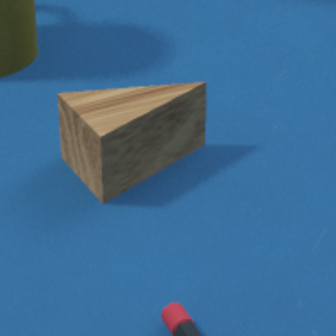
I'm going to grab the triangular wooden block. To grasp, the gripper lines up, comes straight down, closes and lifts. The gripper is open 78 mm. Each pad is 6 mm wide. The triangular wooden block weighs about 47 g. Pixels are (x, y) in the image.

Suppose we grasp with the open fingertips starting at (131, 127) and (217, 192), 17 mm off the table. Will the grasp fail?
Yes
